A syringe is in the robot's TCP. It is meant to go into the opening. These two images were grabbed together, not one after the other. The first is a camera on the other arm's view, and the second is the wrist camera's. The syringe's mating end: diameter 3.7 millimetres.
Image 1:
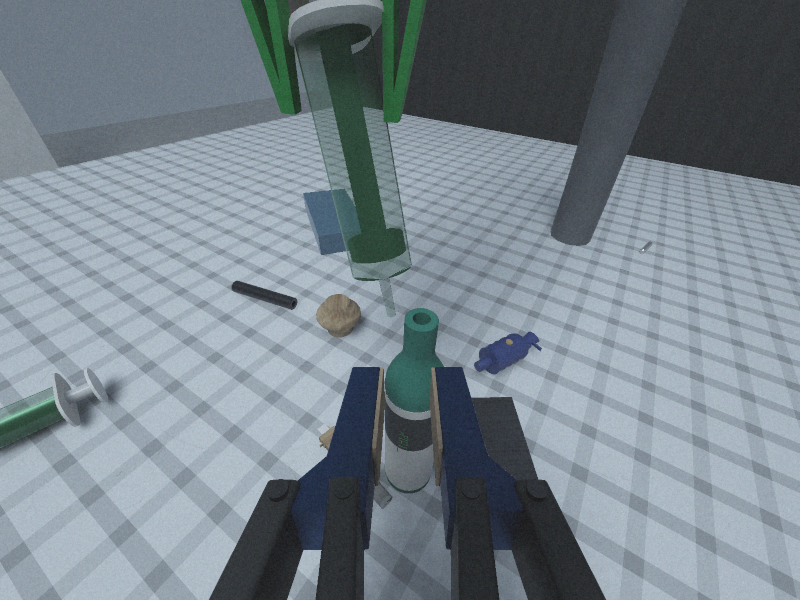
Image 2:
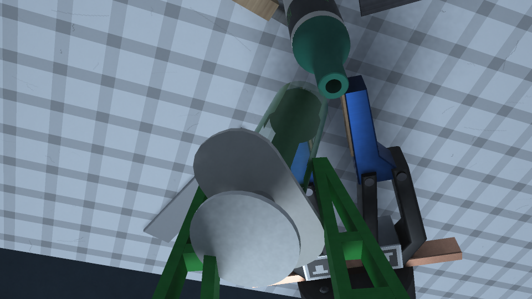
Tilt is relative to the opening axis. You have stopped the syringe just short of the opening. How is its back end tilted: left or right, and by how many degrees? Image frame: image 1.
Left, 12°
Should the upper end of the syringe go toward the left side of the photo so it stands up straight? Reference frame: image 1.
No
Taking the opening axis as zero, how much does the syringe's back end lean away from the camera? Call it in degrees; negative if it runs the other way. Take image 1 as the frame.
15
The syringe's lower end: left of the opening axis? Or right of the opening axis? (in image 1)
left
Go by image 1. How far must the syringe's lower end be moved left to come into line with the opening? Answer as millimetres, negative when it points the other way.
-11
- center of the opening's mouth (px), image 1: [421, 318]
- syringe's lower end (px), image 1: [391, 315]
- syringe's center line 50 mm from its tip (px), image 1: [360, 165]
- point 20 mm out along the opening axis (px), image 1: [425, 272]
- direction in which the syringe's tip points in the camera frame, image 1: [0.17, 0.90, 0.40]
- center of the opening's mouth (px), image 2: [333, 86]
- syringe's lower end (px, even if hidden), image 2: [307, 91]
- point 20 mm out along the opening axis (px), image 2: [342, 115]
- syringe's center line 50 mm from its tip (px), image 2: [284, 146]
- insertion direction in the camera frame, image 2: [-0.04, -0.63, 0.78]
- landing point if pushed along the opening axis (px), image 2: [306, 90]
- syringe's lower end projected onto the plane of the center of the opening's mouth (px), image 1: [391, 316]
